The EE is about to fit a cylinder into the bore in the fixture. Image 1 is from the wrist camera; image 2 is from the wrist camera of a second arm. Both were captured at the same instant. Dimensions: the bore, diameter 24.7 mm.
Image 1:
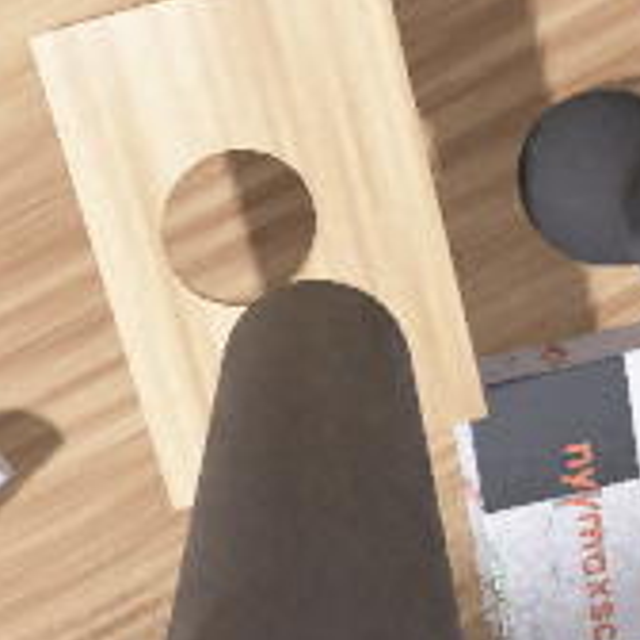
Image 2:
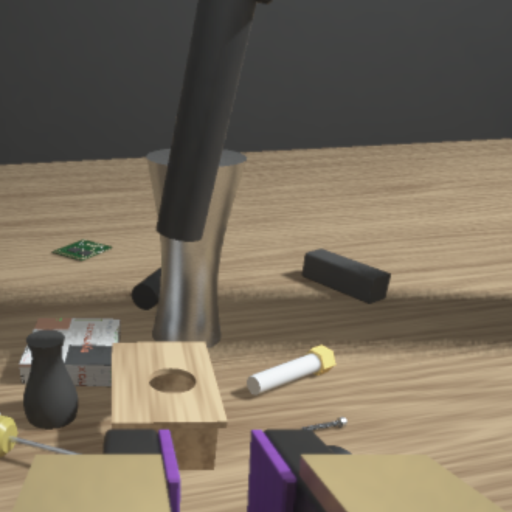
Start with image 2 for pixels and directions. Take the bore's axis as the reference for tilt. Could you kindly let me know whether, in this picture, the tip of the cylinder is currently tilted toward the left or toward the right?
The tip is tilted toward the left.

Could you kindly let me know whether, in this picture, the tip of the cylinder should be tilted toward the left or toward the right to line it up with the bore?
The tip should be tilted toward the right.

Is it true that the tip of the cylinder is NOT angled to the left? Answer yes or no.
no
